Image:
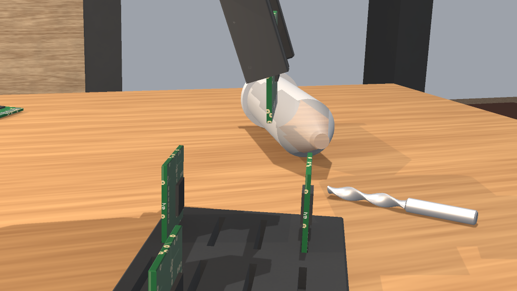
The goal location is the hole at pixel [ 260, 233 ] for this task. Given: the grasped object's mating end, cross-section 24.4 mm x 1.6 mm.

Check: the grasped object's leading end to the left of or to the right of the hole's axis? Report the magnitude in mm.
2.1 mm right
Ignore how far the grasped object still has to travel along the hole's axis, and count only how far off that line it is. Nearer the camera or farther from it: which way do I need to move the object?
Nearer the camera.
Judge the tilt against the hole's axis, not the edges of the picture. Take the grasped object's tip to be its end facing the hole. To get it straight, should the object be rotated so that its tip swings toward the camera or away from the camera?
Toward the camera
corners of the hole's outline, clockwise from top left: (260, 219), (267, 220), (260, 249), (253, 249)
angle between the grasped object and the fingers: 17 degrees
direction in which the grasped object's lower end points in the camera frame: [0.01, 0.95, 0.31]
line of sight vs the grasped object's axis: 75 degrees
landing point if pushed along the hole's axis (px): (267, 224)
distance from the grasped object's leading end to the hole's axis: 9.0 mm
